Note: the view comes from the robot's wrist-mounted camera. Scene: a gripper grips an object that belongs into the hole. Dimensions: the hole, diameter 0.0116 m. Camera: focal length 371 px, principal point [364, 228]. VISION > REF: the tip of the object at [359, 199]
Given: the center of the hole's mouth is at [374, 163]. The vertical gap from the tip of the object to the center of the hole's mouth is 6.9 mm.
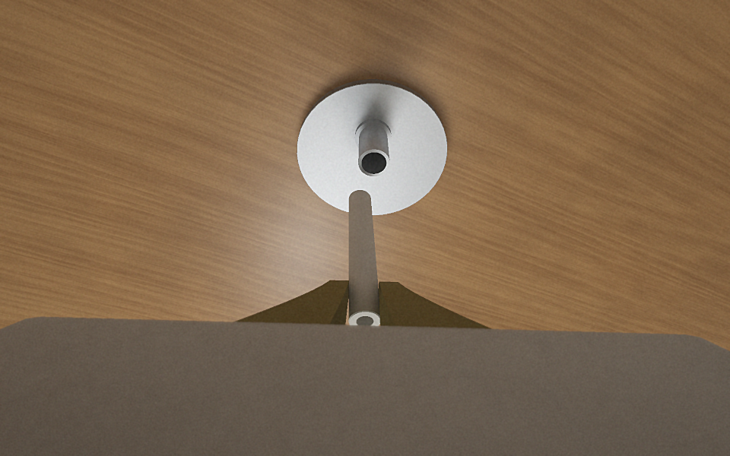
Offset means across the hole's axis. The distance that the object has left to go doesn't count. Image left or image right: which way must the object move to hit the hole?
Image right
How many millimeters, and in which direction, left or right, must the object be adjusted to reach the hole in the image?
6.7 mm, right
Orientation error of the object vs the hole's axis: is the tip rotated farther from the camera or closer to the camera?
farther
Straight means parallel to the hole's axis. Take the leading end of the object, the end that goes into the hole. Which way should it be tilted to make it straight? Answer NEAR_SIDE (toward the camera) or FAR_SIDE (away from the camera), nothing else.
NEAR_SIDE
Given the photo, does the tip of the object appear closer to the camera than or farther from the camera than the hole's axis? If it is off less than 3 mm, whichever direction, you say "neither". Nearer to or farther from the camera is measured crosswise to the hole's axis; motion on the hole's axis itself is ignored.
farther
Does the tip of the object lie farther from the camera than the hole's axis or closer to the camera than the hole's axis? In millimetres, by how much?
farther, 15.4 mm
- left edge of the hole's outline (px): [361, 163]
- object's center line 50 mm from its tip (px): [363, 276]
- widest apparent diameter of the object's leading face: 22 px
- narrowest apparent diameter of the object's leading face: 18 px
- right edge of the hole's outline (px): [386, 163]
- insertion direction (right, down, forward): [0.00, -0.67, 0.74]
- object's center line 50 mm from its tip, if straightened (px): [358, 281]
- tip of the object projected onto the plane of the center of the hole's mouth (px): [360, 190]
